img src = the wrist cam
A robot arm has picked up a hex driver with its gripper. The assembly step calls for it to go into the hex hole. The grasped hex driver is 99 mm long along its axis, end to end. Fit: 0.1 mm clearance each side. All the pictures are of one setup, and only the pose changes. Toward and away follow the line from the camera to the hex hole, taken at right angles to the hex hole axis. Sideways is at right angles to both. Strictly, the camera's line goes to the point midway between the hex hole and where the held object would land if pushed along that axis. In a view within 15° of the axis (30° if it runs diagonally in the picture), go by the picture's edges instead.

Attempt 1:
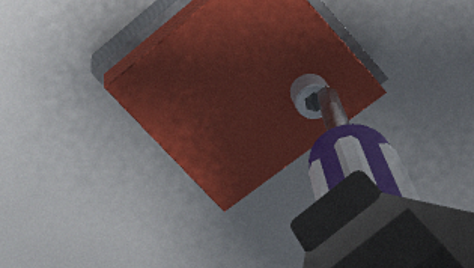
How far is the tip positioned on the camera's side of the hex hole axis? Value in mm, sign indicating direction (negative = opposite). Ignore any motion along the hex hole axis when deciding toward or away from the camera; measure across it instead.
0.3
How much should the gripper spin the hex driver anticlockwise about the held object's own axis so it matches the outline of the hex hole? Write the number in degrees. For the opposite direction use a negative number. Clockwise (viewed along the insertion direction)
0
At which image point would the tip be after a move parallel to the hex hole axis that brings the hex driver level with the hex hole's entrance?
[326, 94]
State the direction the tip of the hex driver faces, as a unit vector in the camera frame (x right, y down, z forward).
[0.17, -0.34, 0.92]
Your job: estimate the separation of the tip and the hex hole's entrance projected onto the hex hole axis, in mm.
0.4 mm

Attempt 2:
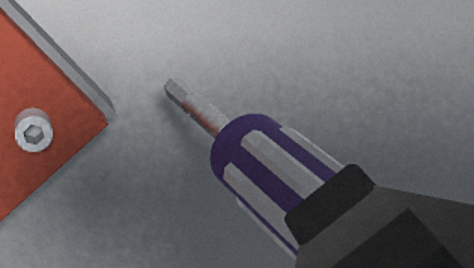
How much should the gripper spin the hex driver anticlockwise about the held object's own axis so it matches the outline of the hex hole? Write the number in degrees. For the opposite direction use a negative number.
-11
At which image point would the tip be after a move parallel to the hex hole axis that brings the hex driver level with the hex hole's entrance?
[170, 83]
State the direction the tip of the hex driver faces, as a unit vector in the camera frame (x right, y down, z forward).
[-0.26, -0.34, 0.90]
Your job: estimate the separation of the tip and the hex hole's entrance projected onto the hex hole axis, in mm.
2.3 mm

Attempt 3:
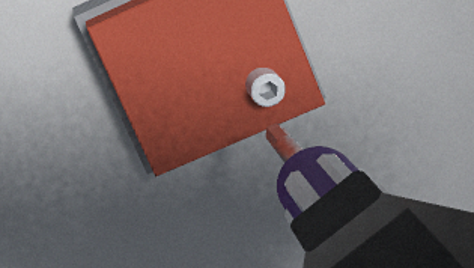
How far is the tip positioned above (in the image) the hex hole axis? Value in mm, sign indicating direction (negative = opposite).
-3.6
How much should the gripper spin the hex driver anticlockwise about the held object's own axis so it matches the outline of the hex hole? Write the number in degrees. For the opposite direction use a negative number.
-1
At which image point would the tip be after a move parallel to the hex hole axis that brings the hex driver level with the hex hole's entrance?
[253, 104]
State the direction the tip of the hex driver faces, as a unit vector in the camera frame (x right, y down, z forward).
[0.03, -0.22, 0.97]
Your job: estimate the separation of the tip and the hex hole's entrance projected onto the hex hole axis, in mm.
21.2 mm

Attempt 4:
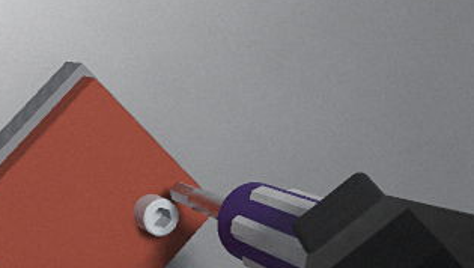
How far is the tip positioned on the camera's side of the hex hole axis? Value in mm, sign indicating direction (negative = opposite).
-0.5
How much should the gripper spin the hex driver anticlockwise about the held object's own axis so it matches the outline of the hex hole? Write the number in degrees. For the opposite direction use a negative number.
0
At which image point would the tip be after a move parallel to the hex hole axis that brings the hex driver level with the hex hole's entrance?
[175, 190]
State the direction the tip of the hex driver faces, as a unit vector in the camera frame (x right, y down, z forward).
[-0.25, -0.04, 0.97]
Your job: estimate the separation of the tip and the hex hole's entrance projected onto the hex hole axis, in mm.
1.6 mm

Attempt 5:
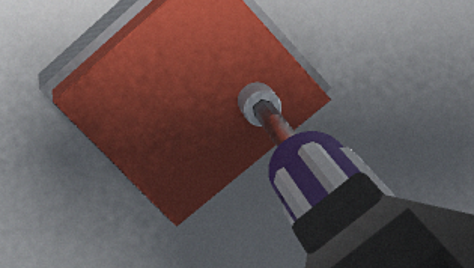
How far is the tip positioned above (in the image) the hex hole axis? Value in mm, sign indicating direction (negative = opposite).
0.0
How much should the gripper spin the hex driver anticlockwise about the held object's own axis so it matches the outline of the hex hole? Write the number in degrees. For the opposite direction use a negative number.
0
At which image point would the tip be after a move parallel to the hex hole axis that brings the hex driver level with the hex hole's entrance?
[263, 109]
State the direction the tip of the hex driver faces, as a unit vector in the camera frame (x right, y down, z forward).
[0.00, -0.29, 0.96]
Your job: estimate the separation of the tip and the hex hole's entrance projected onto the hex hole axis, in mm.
0.2 mm

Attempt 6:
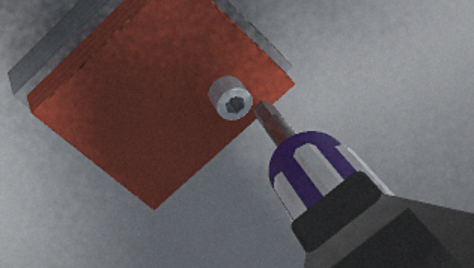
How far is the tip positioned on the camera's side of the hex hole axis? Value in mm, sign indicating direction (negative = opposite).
0.2
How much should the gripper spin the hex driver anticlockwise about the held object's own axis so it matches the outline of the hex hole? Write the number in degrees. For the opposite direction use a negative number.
-4
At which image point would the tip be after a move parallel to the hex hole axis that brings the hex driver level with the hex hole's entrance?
[250, 93]
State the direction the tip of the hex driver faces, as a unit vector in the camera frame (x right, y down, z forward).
[0.00, -0.29, 0.96]
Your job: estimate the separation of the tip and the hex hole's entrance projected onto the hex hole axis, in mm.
7.7 mm

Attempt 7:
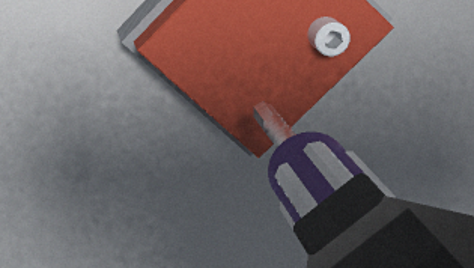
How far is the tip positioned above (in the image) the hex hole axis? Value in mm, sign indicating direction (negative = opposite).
-10.7
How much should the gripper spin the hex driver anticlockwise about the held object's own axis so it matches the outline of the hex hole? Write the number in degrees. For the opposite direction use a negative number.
14
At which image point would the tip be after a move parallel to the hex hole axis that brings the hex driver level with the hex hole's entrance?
[240, 82]
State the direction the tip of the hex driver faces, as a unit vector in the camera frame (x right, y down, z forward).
[0.00, -0.28, 0.96]
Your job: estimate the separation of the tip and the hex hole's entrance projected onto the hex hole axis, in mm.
21.3 mm

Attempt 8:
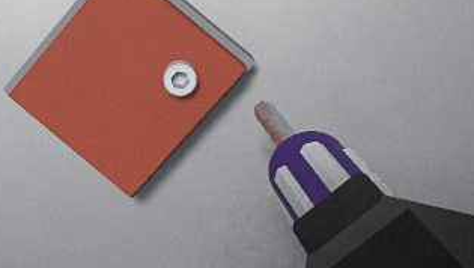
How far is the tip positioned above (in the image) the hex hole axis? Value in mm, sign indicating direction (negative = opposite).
-0.7
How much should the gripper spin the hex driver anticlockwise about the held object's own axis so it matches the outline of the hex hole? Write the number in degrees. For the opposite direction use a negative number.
12
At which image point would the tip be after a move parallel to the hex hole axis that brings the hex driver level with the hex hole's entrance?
[251, 84]
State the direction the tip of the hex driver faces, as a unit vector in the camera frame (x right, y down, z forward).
[0.00, -0.29, 0.96]
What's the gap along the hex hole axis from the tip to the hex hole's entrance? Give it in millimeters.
Unclear from nearly end-on: roughly 20 to 45 mm. A look from the side would settle it.
